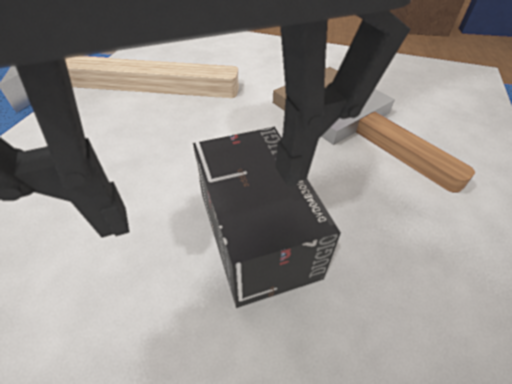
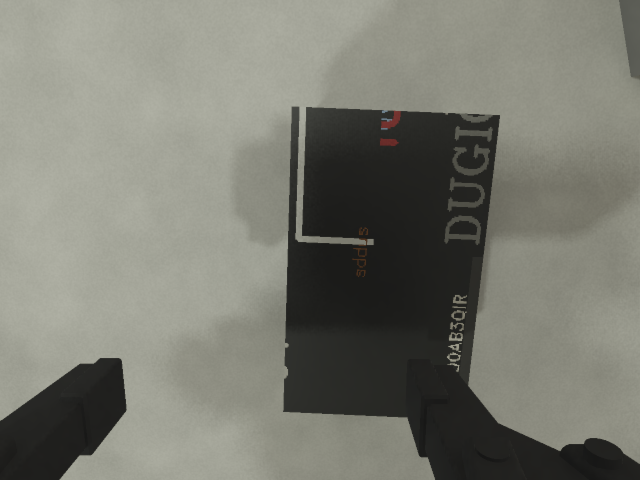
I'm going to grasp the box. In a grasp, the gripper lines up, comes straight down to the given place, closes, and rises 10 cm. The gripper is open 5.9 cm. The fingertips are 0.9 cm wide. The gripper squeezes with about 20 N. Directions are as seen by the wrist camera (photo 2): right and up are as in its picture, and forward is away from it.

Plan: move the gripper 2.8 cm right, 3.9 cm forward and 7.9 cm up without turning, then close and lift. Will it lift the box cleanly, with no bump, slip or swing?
No

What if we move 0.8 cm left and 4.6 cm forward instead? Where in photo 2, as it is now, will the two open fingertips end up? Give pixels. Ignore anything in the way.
[165, 336] and [351, 336]

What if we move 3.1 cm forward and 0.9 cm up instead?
[174, 317] and [383, 317]

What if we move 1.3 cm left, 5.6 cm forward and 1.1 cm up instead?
[160, 296] and [334, 296]
